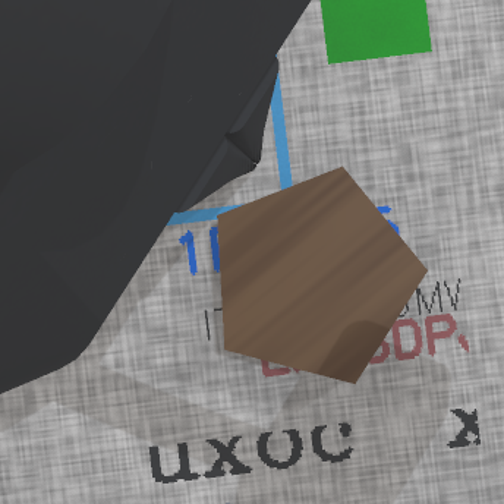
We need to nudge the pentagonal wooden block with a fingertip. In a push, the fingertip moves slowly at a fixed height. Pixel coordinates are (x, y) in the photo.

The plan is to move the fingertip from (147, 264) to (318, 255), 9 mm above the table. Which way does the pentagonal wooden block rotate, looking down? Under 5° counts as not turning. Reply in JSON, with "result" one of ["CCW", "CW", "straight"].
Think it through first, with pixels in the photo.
In the photo, it goes mostly right.
The center of mass is at (315, 275).
The push's line passes above the center of mass.
Pushing right, above the center of mass, turns it clockwise.
Answer: {"result": "CW"}
